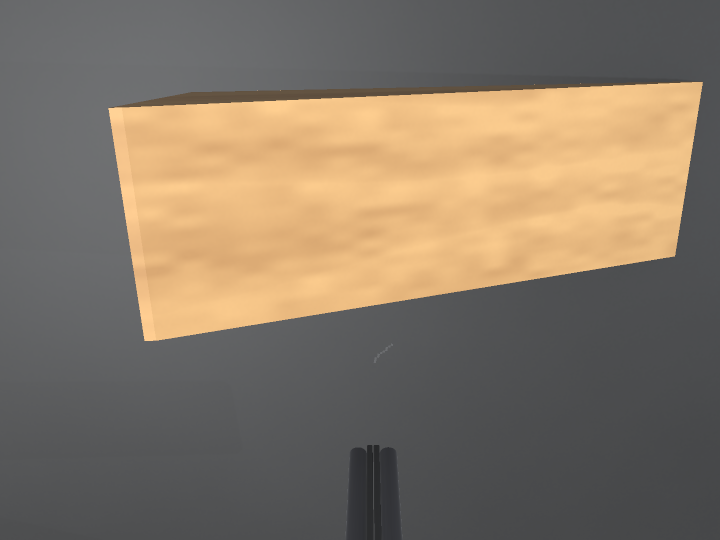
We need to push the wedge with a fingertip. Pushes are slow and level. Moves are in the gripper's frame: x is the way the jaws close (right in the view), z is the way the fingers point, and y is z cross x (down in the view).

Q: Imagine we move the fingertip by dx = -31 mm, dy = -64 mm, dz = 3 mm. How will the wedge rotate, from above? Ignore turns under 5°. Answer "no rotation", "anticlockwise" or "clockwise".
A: clockwise
